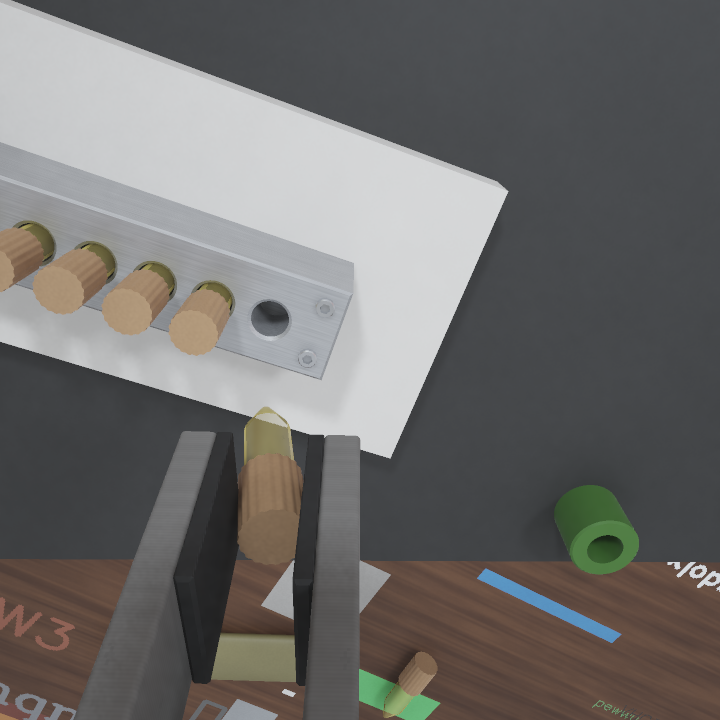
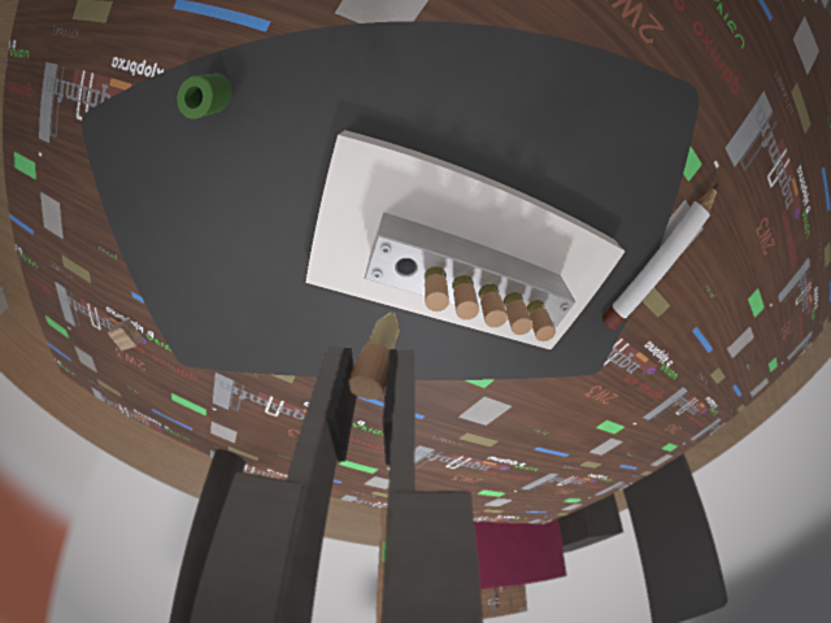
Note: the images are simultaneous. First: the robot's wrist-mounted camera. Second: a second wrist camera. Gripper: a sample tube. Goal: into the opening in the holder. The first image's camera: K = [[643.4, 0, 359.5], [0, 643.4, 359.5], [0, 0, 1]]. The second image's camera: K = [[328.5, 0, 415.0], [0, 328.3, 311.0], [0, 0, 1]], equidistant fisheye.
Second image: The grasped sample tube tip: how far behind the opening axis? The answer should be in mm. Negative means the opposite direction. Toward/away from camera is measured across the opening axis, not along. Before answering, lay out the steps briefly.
The second image: tip at (392, 314), opening at (406, 267)
The first image: tip at (265, 411), opening at (269, 320)
Let g be the gap along the axis, d the offset away from the second image's camera, and s the offset to the right in the second image
s ≈ -4.4 mm
In the second image it looks 17.7 mm out along the axis: 0.53 g + 0.85 d + 0.02 s = 17.7
In the first image it looks 17.3 mm out along the axis: 0.38 g - 0.89 d + 0.25 s = 17.3
Solving: g = 39.6 mm, d = -3.8 mm
Answer: -3.8
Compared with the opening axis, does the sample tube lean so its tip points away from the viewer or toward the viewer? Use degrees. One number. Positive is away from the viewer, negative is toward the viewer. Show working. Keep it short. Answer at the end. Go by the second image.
Tip at (392, 314)
30 mm back along its center line: (370, 373)
If it were straight, that would be at (386, 377)
The difference has a component of 1.9 px toward the viewer
At about 2.03 px/mm, that's 1.9 / 2.03 = 0.9 mm
Its tail end leans asin(0.9 / 30) = 2° that way, so its tip points away from the viewer
Answer: 2
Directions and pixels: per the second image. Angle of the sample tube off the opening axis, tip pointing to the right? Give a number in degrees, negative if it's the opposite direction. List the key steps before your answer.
Tip at (392, 314)
30 mm back along its center line: (370, 373)
If it were straight, that would be at (386, 377)
The difference has a component of 16.1 px to the left
At about 3.25 px/mm, that's 16.1 / 3.25 = 5.0 mm
Its tail end leans asin(5.0 / 30) = 10° that way, so its tip points to the right
Answer: 10
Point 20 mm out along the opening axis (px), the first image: (258, 352)
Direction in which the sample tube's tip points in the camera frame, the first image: [-0.16, -0.46, 0.88]
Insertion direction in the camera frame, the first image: [0.00, -0.42, 0.91]
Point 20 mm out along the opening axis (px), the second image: (405, 292)
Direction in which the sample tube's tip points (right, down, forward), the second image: [0.17, -0.59, 0.79]
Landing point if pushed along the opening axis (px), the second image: (397, 260)
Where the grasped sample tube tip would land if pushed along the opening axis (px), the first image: (286, 335)
